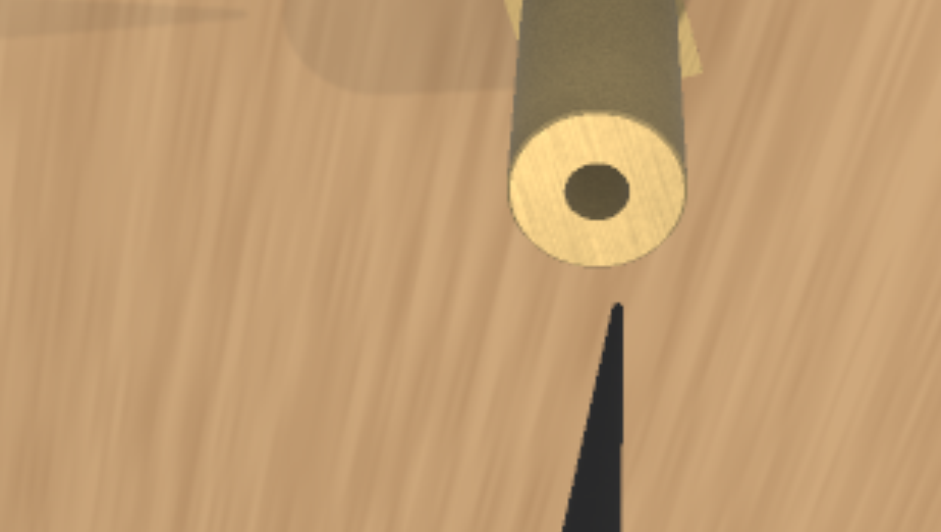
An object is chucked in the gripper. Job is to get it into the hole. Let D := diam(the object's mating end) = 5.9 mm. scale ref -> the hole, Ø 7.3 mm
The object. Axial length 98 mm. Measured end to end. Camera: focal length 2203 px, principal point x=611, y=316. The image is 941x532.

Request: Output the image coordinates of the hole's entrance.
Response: x=597, y=192
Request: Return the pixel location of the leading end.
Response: x=617, y=308
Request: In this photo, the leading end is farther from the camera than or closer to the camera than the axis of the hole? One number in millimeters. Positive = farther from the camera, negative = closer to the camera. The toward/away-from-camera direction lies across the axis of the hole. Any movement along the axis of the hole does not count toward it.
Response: -1.3
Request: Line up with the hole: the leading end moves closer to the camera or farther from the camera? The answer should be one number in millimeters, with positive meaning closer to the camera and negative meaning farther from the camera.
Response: -1.3
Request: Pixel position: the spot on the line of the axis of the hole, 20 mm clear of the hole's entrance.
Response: x=595, y=287
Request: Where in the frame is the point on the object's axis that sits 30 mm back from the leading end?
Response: x=597, y=487
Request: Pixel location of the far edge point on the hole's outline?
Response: x=597, y=220
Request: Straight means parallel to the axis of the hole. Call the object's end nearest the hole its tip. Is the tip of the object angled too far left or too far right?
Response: Too far right
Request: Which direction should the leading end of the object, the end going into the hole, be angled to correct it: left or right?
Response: left
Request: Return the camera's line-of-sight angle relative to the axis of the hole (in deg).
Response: 29°
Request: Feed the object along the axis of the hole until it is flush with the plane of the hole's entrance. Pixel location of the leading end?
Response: x=617, y=181
